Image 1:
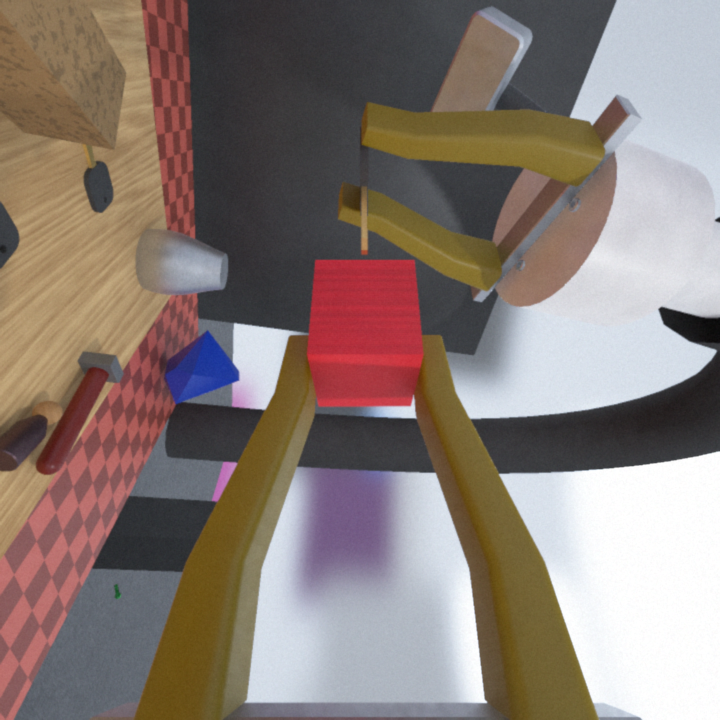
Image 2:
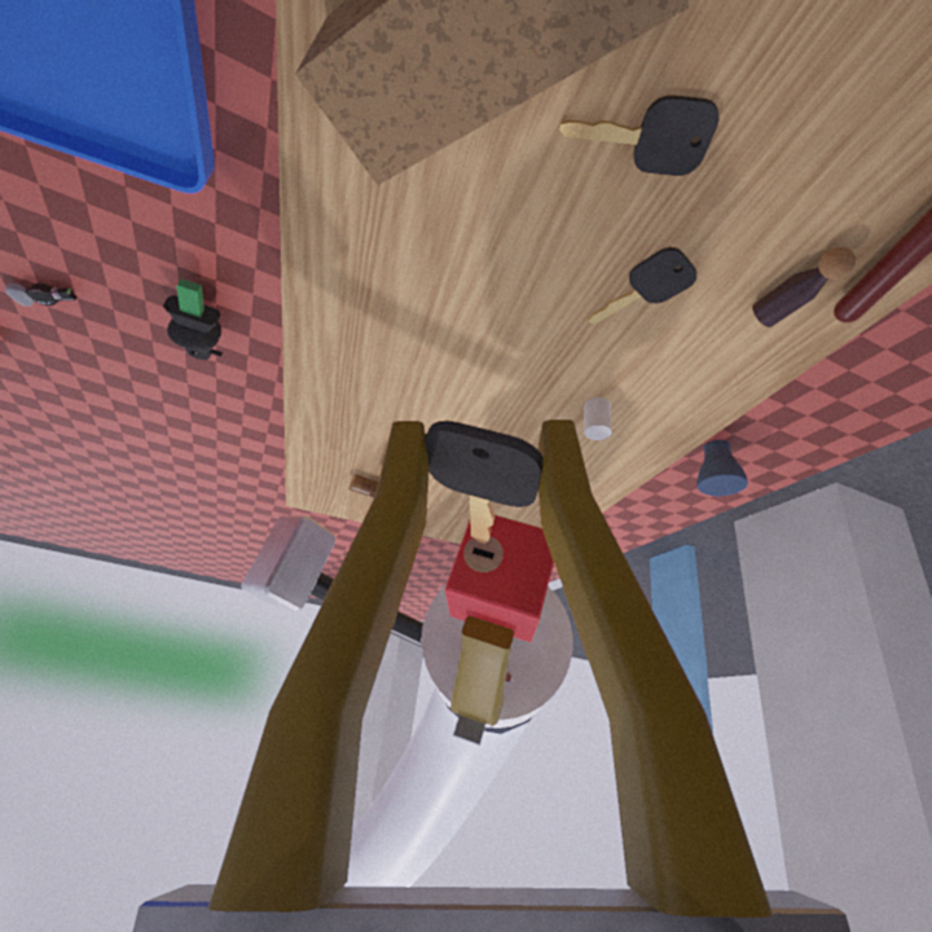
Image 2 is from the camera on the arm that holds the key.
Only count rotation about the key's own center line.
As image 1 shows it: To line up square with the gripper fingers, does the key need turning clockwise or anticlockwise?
clockwise
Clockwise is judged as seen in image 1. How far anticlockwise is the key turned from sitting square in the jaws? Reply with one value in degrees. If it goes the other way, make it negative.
18
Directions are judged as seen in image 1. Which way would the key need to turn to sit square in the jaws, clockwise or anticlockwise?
clockwise
